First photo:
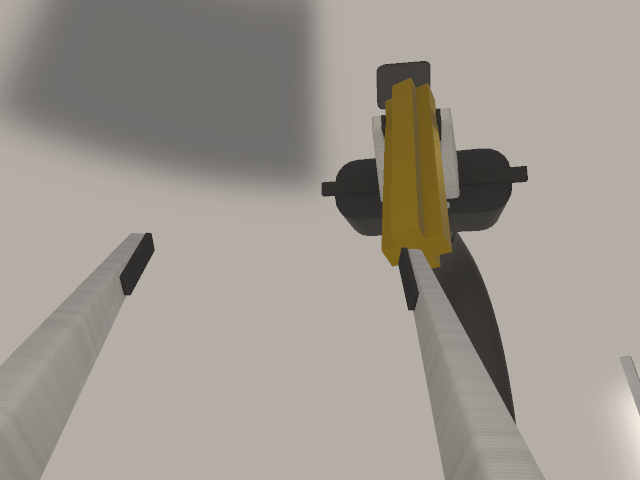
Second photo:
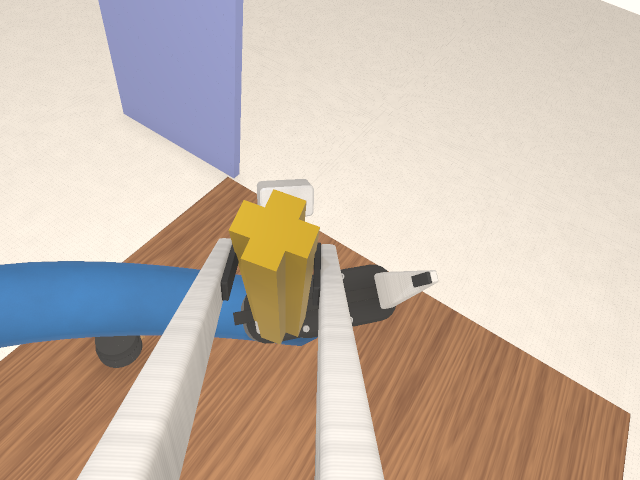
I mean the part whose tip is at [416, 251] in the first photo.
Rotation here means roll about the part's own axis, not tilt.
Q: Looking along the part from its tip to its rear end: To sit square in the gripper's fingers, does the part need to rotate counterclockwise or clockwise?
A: Clockwise

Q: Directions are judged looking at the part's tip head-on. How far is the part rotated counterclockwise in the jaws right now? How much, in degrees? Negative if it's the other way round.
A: 17.4
